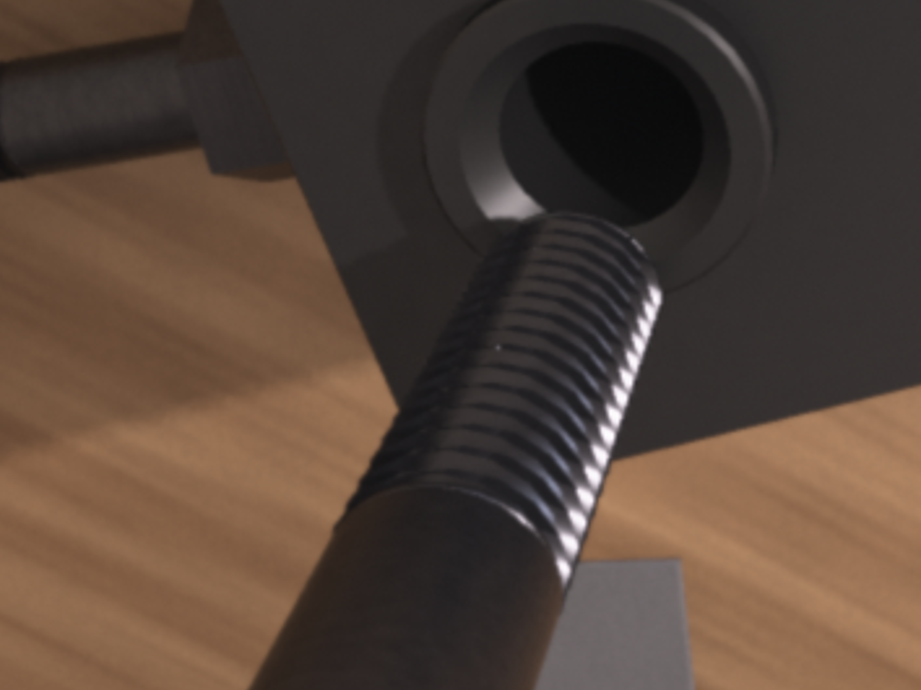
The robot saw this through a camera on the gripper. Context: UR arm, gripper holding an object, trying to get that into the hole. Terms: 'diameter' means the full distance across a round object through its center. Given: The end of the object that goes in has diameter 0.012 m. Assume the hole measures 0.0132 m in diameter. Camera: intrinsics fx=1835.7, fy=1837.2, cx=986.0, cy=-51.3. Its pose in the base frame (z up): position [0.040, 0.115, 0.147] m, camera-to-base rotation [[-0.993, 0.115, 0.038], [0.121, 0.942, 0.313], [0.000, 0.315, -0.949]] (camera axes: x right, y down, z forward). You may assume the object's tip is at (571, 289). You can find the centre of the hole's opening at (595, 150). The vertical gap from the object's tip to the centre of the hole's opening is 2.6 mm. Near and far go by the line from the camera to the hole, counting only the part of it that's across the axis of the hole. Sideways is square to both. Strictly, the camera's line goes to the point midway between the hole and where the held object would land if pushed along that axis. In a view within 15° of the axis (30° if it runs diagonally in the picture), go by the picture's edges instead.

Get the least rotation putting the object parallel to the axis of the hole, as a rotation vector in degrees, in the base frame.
[0, 0, 0]

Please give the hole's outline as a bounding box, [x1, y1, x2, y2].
[491, 54, 699, 243]

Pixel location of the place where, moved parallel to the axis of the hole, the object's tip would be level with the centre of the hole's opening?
(580, 270)

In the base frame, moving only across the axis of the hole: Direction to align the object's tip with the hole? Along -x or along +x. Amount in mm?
-x, 3 mm

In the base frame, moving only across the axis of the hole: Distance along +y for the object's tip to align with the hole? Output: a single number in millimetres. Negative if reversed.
-8

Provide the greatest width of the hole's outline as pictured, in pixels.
210 px

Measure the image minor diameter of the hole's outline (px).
187 px

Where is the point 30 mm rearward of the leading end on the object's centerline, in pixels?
(437, 597)

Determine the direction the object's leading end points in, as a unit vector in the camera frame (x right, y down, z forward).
[0.00, -0.32, 0.95]

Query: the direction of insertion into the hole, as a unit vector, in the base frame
[0.00, 0.00, -1.00]

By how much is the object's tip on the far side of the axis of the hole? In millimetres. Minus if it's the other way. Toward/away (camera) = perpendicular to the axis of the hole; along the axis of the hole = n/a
8

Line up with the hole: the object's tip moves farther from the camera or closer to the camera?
closer

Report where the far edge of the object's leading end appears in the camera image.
(538, 361)

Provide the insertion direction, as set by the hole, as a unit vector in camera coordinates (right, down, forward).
[0.00, -0.32, 0.95]

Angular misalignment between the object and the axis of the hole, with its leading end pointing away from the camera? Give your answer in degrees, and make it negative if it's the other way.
0

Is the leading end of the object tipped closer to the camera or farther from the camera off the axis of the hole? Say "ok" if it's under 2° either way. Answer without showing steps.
ok
